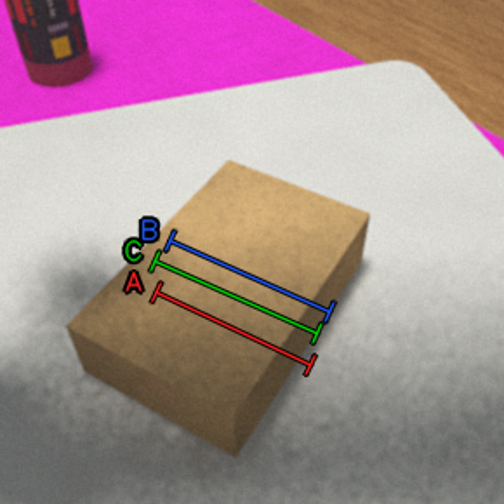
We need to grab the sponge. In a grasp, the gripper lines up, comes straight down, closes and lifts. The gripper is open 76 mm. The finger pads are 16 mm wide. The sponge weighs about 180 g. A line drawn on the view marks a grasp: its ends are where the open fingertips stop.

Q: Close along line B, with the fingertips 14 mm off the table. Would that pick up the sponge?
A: Yes.
